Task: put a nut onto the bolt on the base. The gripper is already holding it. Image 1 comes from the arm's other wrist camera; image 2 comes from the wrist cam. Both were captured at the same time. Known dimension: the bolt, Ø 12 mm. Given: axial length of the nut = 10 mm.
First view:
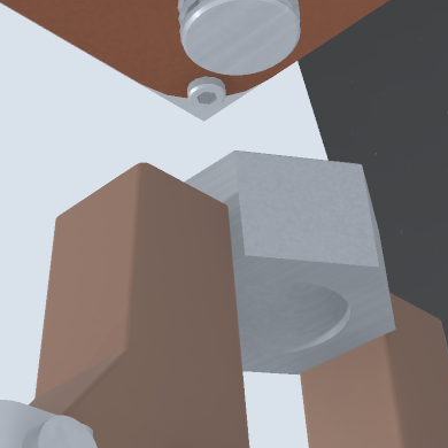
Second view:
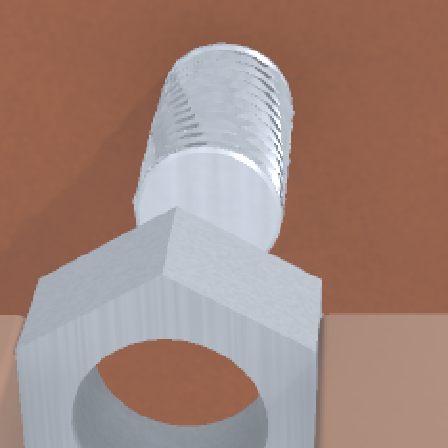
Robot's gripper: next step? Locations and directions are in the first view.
It's lined up and straight, so slide it straight on.
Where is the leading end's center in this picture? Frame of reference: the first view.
[262, 218]
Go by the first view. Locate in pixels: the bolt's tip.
[241, 38]
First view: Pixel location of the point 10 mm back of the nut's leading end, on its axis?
[273, 318]
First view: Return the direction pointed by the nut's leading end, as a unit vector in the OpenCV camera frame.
[-0.06, -0.85, 0.52]
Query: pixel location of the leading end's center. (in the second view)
[184, 347]
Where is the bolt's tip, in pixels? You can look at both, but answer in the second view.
[207, 215]
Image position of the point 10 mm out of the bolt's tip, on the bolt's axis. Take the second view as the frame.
[197, 274]
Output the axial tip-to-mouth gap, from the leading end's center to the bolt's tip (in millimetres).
20.9
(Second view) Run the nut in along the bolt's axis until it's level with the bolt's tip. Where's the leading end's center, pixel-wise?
[206, 215]
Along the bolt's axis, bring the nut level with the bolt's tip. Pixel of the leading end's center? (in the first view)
[242, 39]
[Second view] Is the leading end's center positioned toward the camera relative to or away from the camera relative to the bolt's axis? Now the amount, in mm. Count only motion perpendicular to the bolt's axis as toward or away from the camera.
0.0 mm
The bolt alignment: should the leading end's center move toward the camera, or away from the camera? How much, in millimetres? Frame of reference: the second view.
0.0 mm
